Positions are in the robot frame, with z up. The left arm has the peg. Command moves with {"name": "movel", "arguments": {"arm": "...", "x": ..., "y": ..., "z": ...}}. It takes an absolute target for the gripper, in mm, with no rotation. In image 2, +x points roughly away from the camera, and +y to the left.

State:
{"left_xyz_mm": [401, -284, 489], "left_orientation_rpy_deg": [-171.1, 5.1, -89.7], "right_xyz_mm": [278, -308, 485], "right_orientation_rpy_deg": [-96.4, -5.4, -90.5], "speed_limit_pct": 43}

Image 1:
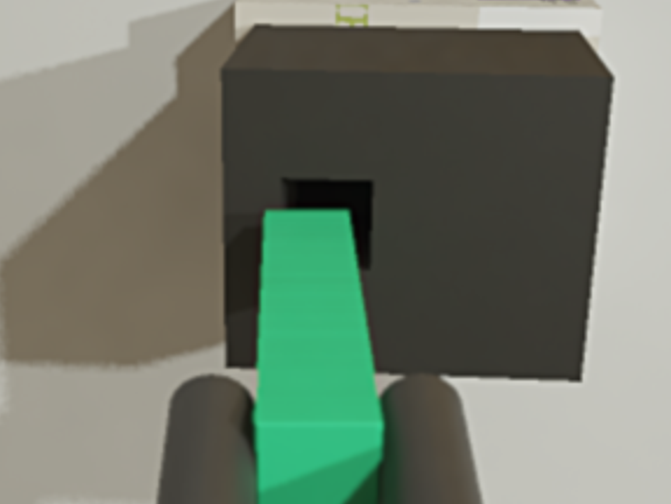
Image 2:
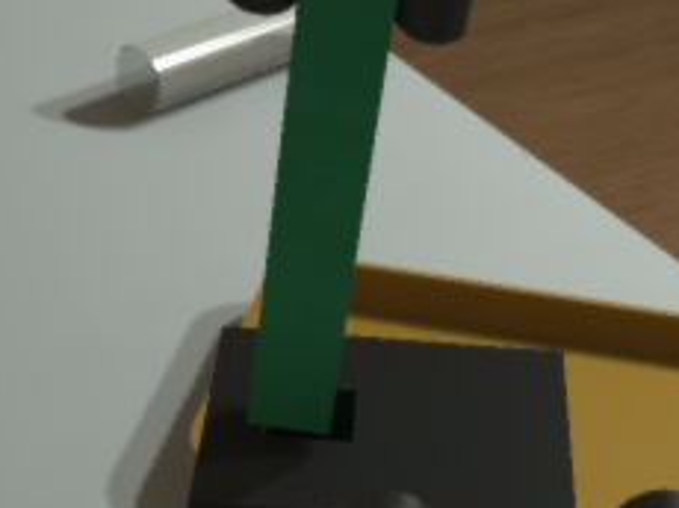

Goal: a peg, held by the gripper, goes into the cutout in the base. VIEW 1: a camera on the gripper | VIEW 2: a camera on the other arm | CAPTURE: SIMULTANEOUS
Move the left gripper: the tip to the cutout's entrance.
{"name": "movel", "arguments": {"arm": "left", "x": 405, "y": -287, "z": 485}}

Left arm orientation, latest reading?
[-171.1, 5.1, -89.7]
